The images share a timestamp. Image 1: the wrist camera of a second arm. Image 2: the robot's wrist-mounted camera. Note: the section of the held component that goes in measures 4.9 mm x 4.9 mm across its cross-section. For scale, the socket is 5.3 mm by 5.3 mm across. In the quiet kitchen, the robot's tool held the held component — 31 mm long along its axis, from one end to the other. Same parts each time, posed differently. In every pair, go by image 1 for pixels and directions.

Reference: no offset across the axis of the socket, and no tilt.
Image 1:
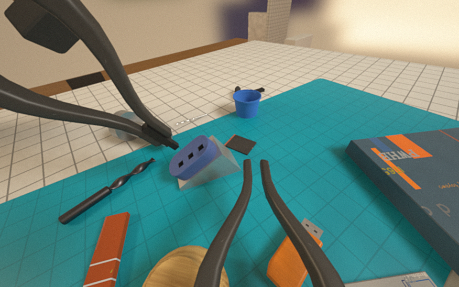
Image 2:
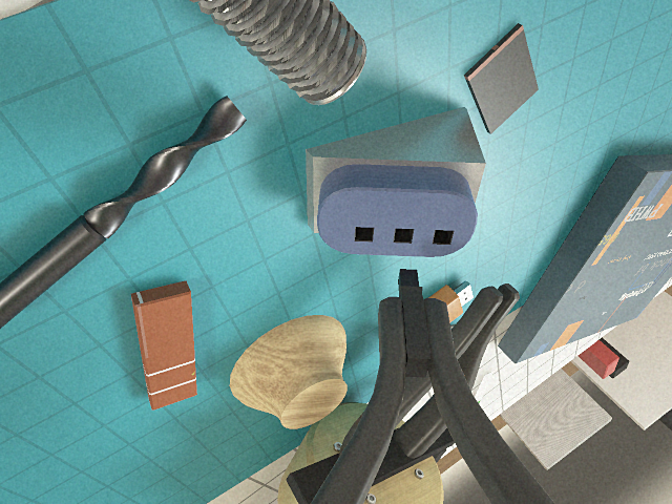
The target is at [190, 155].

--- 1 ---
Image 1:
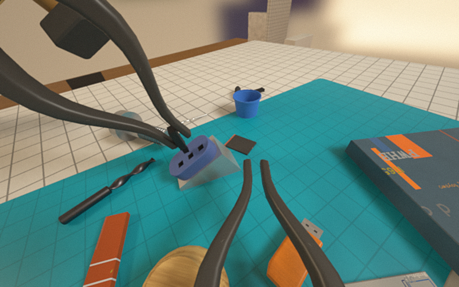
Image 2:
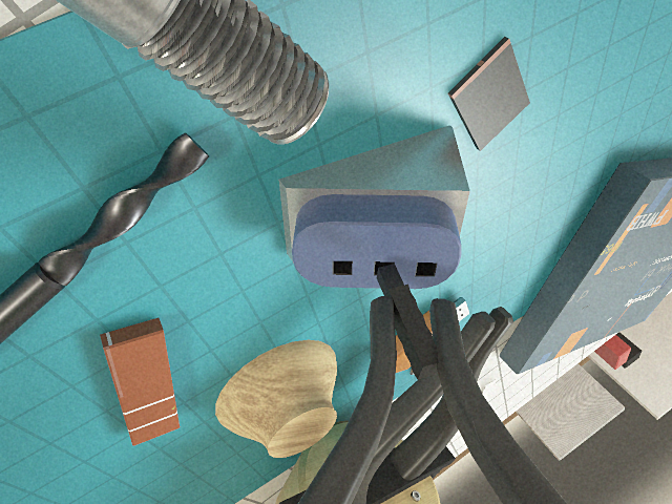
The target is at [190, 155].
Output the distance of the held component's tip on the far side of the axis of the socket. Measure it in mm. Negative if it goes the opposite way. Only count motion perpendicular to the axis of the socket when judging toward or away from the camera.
+3.5
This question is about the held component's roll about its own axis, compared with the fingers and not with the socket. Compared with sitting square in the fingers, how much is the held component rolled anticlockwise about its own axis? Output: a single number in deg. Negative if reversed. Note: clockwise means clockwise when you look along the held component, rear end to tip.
-2
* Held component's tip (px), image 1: [186, 150]

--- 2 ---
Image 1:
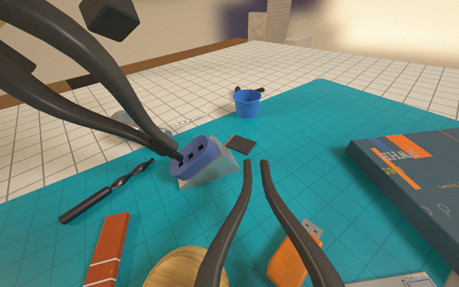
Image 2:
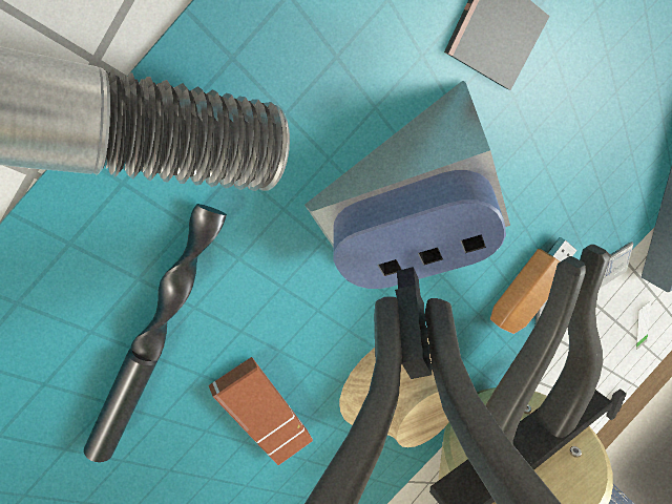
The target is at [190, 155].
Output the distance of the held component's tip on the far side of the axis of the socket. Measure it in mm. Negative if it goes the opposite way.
+3.3
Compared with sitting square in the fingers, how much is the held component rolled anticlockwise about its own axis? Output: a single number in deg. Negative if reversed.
+25
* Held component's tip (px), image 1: [181, 158]

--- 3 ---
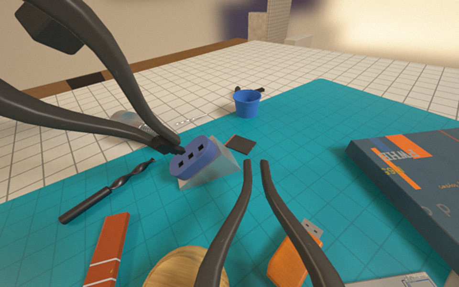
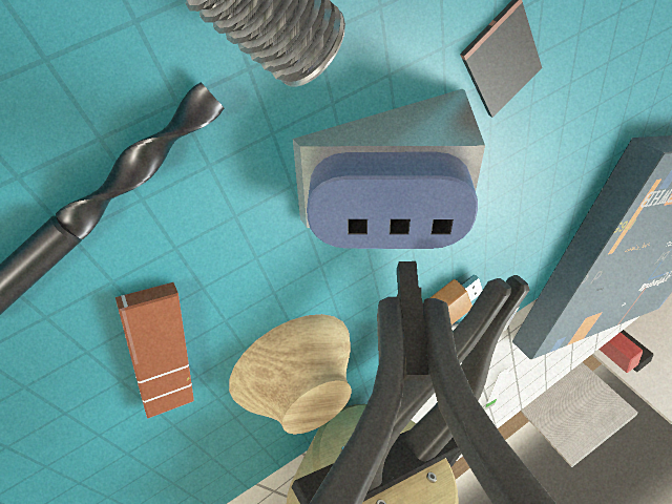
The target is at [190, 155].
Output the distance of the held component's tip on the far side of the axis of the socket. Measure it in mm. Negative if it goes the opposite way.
-3.8
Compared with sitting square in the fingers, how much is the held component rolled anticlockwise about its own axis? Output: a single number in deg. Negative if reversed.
-1
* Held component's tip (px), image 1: [182, 151]

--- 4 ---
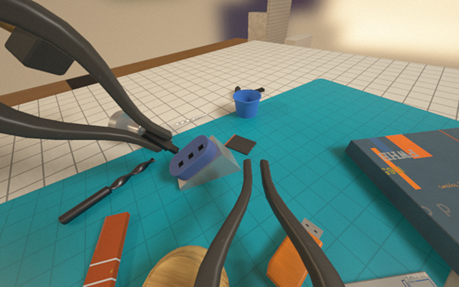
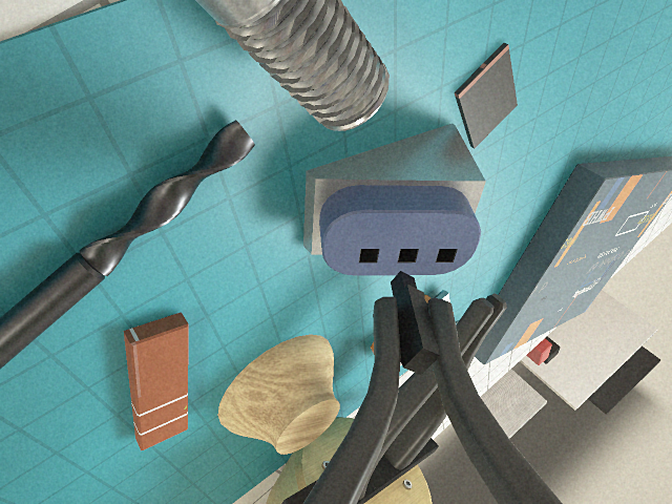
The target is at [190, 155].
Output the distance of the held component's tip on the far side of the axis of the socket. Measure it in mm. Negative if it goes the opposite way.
+3.7
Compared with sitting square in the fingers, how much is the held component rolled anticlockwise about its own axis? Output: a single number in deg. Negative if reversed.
-31
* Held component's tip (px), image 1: [177, 151]
